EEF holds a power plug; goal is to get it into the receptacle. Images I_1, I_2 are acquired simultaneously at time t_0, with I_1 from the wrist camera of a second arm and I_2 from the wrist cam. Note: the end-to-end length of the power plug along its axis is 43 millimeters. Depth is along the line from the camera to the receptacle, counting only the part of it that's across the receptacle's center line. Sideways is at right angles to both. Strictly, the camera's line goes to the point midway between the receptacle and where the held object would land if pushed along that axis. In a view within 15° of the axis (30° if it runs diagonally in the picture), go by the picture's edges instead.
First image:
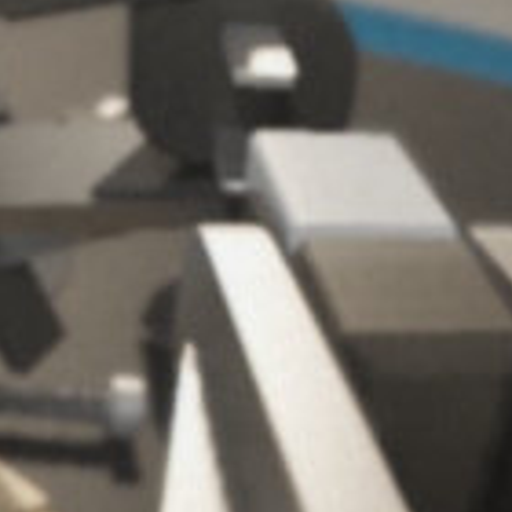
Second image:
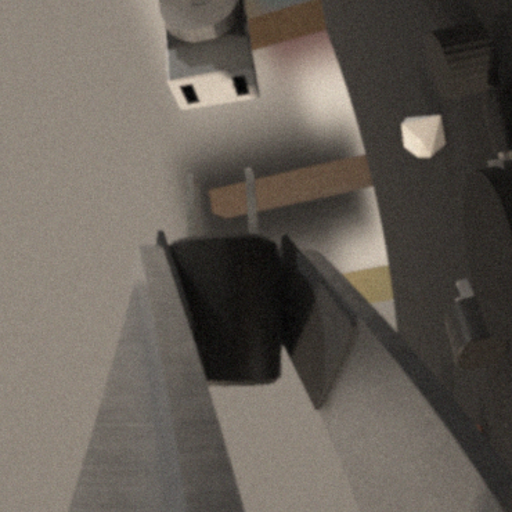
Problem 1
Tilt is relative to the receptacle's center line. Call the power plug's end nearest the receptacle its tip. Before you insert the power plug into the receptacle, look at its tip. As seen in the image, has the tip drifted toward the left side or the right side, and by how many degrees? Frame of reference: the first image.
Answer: The left side, 5 degrees
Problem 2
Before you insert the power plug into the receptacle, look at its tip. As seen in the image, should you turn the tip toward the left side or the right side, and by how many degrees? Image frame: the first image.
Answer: The right side, 5 degrees
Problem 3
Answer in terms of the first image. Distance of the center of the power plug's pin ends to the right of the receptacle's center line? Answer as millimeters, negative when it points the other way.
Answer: -0.2
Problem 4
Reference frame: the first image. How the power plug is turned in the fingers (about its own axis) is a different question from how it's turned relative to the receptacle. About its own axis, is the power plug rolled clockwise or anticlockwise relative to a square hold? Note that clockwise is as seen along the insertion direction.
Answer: anticlockwise
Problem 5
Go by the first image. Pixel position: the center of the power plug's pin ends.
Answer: [257, 136]
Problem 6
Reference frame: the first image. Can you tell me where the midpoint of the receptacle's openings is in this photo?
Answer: [309, 242]
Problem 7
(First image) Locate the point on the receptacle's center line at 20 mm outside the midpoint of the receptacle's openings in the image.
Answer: [267, 152]
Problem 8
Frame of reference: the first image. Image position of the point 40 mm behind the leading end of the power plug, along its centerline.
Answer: [228, 18]
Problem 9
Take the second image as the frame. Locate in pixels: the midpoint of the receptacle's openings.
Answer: [215, 90]
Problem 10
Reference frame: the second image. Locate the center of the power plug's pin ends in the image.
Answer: [221, 176]
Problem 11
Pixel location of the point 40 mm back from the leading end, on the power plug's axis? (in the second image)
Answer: [225, 365]
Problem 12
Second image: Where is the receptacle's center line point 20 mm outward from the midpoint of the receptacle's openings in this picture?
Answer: [221, 163]
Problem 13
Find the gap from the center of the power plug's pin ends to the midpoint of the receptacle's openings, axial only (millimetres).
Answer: 23.4 mm
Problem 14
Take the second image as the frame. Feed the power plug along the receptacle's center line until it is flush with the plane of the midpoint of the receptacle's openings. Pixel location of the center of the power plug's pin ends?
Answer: [213, 89]
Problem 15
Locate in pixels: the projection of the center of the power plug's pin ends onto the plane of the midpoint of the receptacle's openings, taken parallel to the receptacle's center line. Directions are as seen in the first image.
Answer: [305, 239]
